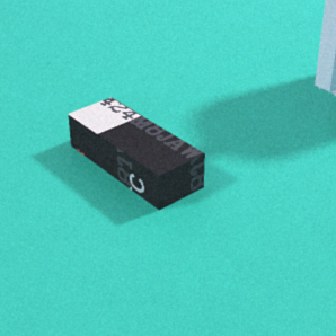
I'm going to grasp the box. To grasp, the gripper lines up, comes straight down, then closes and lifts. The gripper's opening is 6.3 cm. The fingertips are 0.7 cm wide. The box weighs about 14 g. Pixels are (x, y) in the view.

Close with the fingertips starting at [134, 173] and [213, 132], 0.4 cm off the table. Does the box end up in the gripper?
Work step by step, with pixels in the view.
Way in: a finger hits the box at [129, 152].
Answer: No
